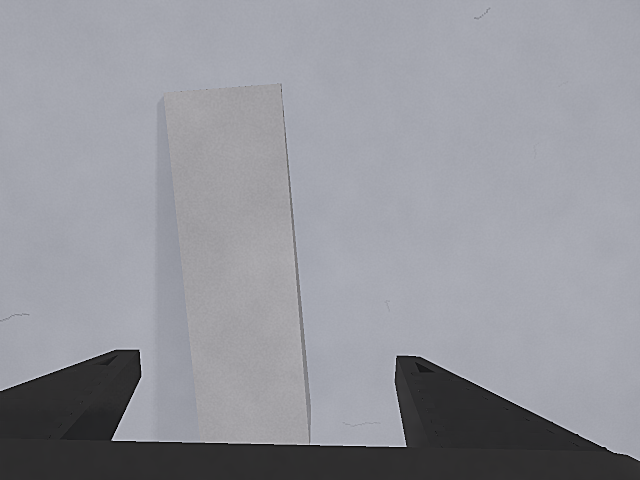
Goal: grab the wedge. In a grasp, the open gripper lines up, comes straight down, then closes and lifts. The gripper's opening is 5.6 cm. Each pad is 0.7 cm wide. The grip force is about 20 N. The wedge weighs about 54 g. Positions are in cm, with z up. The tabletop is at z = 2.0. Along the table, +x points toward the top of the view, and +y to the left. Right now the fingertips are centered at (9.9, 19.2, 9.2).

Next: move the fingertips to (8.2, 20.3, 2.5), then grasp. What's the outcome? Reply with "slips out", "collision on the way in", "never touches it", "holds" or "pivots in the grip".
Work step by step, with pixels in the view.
Open fingertips: (175, 306) and (336, 309)
Their height above the table: 0.5 cm
Way in: clear.
The fingers overlap it by 1.2 cm from their tips.
Width at the pads: 3.7 cm
Once gripped, the pads press on it about 5° from head-on.
Weight: about 54 g
Center of mass: (247, 315), 0.2 cm horizontally from the middle of where it's gripped
The pads can hold that.
Answer: holds

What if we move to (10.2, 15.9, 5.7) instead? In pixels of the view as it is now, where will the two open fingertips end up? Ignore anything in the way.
(300, 289) and (499, 294)

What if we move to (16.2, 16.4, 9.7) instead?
(259, 58) and (576, 66)

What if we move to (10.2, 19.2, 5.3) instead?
(185, 284) and (380, 288)

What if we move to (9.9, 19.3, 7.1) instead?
(165, 319) and (382, 324)

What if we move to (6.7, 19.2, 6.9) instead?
(178, 421) and (379, 426)

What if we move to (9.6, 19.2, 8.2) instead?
(155, 350) and (389, 355)

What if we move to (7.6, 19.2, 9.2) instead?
(150, 448) and (391, 453)

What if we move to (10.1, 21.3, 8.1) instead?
(69, 327) and (303, 333)
